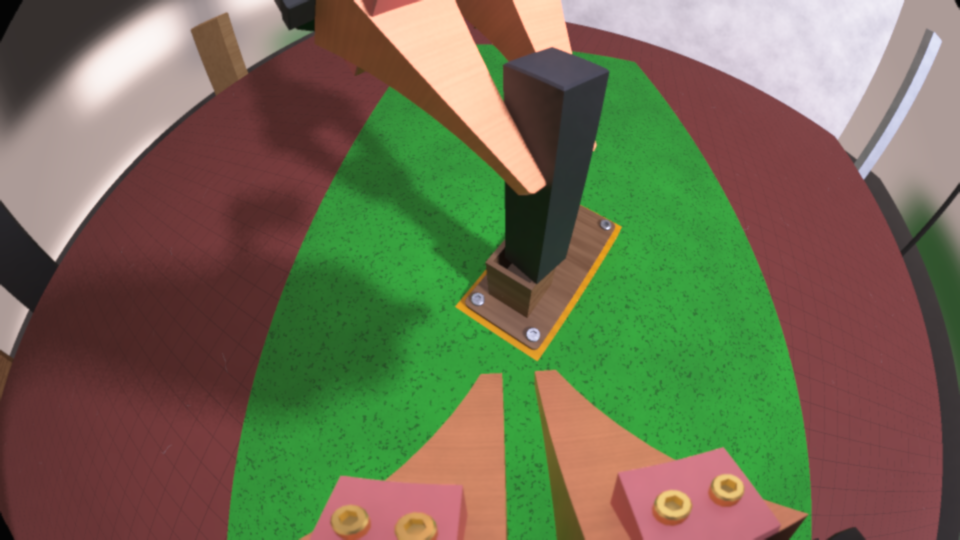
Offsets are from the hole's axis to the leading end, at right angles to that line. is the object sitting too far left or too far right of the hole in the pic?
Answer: too far right
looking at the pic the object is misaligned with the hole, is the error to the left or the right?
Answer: to the right
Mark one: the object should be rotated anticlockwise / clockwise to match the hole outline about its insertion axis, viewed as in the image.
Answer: anticlockwise
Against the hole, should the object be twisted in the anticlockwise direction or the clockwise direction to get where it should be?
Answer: anticlockwise
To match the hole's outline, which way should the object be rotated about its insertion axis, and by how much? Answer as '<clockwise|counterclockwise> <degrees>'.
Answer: counterclockwise 11
